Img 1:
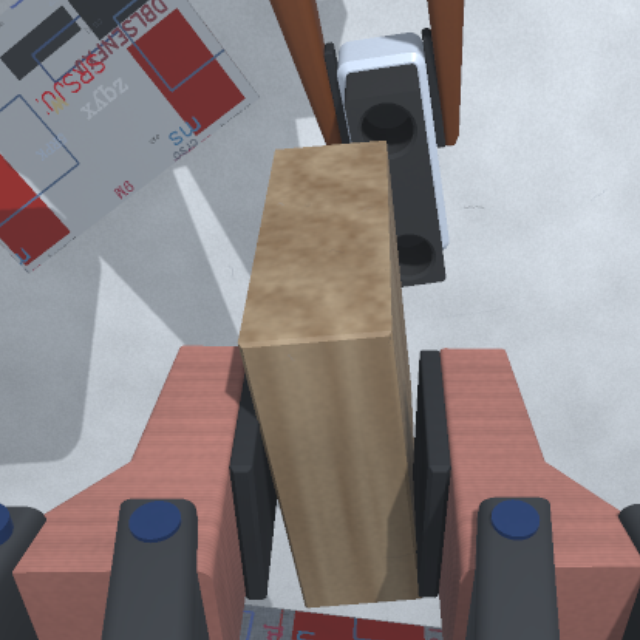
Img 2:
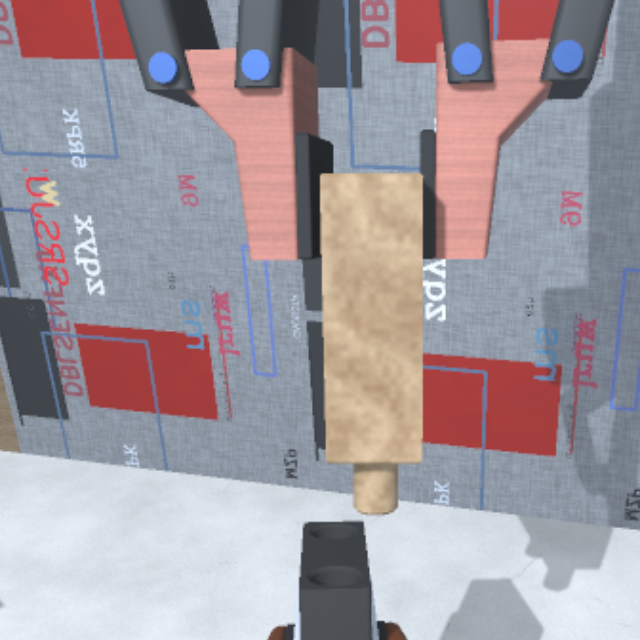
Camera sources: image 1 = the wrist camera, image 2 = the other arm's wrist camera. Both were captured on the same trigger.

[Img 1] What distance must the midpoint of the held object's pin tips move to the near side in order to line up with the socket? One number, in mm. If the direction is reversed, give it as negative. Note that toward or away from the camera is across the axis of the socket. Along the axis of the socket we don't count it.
1.4
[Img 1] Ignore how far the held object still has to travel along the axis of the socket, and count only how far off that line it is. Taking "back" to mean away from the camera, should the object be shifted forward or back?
forward
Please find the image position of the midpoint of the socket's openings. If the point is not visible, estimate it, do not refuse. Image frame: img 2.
(334, 551)
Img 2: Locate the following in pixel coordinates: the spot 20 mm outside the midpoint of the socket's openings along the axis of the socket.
(331, 449)
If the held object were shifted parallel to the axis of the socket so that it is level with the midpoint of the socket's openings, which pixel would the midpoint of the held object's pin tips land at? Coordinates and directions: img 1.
(352, 204)
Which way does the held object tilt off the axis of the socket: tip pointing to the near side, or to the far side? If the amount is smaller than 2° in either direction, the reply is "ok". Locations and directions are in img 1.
ok
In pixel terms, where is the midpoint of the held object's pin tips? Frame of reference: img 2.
(376, 489)
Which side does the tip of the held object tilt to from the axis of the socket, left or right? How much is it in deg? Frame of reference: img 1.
0°
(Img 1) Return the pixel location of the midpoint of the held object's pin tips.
(351, 241)
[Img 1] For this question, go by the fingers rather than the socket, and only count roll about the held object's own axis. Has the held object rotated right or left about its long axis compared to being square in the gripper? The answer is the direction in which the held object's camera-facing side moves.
Left
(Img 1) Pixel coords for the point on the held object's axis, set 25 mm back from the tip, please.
(348, 331)
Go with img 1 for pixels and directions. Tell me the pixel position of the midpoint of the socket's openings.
(398, 198)
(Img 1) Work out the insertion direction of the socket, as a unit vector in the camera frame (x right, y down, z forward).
[-0.05, -0.64, 0.76]
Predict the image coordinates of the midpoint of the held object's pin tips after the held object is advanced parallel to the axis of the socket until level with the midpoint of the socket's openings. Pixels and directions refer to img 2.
(377, 550)
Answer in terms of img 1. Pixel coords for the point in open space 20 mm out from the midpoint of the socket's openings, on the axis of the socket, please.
(402, 260)
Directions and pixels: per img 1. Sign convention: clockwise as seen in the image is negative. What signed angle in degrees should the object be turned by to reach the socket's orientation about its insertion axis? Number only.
4
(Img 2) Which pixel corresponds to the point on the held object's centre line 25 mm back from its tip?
(375, 356)
